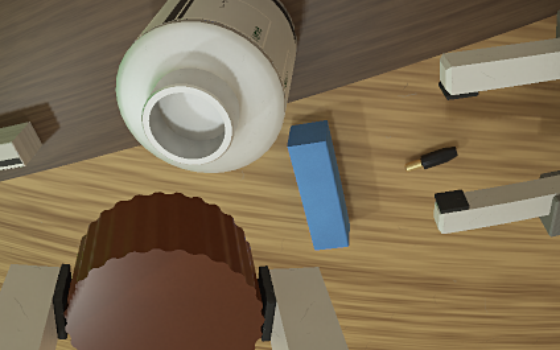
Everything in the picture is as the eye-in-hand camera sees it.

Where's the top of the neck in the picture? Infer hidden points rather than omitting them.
(186, 127)
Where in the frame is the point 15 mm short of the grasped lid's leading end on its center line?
(164, 301)
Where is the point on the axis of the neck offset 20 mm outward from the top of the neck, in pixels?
(173, 153)
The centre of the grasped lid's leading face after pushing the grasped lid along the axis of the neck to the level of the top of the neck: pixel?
(228, 101)
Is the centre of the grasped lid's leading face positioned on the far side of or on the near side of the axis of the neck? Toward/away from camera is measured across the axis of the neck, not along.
near side
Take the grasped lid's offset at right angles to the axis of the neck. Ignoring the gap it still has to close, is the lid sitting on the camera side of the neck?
Yes
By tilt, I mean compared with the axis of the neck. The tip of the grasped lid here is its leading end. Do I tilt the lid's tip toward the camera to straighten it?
Yes.
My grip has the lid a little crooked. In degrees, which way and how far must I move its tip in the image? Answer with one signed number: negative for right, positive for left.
-11.9°
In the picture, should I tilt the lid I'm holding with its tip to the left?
No
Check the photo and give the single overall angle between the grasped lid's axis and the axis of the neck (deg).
18.4
